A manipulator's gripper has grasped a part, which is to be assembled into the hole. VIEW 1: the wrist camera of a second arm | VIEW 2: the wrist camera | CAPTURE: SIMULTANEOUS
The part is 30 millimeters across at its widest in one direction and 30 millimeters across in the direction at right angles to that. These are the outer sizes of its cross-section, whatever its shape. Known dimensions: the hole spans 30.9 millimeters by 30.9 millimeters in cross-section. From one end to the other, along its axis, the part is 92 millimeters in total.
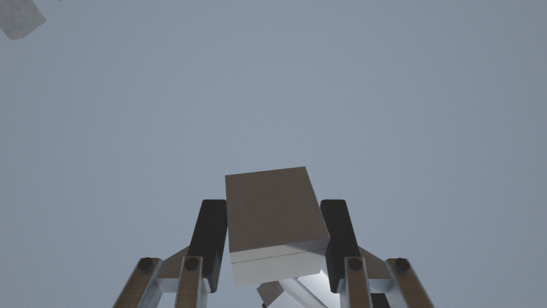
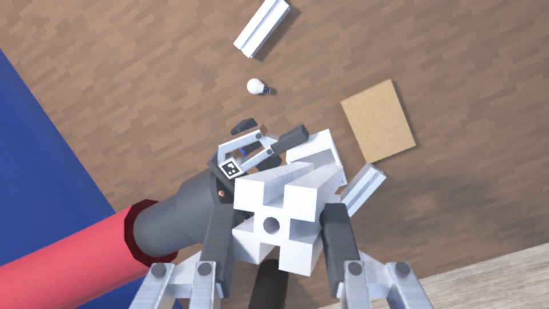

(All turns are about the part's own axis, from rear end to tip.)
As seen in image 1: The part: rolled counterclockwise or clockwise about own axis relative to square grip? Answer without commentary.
counterclockwise
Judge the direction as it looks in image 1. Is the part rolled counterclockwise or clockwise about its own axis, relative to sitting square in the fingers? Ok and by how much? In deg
5° counterclockwise
